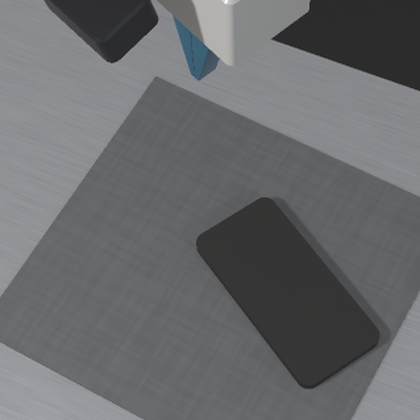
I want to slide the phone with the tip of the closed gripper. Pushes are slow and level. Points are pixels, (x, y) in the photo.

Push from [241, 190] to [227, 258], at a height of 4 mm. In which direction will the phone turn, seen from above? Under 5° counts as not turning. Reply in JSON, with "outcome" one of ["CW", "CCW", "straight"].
{"outcome": "CCW"}
